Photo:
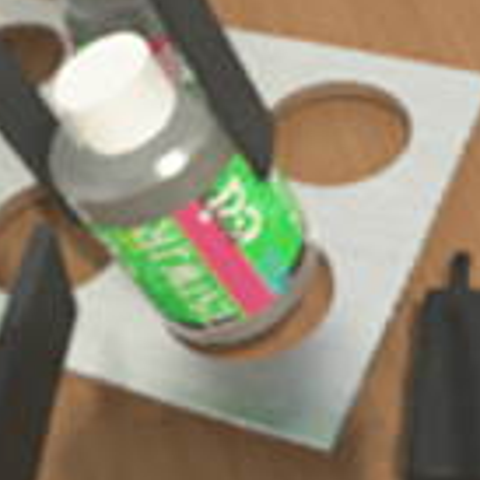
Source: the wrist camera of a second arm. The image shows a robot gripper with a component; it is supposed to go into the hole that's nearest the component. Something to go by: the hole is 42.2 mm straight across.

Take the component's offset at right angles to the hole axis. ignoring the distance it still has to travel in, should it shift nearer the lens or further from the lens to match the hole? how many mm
further from the lens, 8 mm

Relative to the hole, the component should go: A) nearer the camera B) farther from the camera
B

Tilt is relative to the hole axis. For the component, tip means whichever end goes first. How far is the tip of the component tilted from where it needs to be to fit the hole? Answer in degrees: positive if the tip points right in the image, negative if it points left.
+15°

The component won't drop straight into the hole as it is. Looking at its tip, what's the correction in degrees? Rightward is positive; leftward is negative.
-15°

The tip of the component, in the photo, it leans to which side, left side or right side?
right
